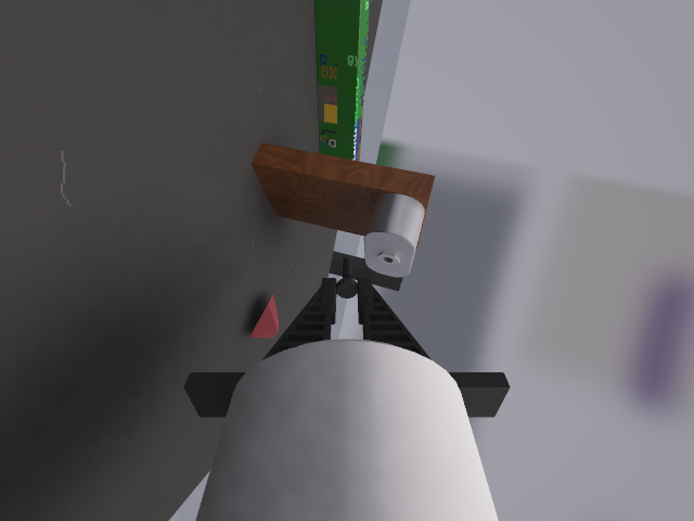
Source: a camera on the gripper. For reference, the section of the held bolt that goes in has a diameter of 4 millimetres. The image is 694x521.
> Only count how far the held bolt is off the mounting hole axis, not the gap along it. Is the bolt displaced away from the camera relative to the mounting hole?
No

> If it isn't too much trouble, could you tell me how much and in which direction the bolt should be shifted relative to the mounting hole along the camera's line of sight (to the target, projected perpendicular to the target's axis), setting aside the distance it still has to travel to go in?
8.5 mm away from the camera

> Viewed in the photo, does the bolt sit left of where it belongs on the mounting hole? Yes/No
Yes

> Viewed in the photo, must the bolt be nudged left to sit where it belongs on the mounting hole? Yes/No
No

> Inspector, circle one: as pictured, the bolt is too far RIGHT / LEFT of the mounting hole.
Left

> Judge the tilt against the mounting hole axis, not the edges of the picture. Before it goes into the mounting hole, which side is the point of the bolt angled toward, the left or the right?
It's angled toward the left.

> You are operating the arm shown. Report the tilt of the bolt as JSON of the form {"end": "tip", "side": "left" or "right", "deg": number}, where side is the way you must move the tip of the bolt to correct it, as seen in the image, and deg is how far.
{"end": "tip", "side": "right", "deg": 13}

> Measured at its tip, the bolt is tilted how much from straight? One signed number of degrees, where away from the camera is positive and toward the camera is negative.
+30°

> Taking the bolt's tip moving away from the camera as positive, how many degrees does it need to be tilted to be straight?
-30°

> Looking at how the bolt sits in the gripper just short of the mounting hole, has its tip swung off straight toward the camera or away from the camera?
Its tip has swung 30° away from the camera.
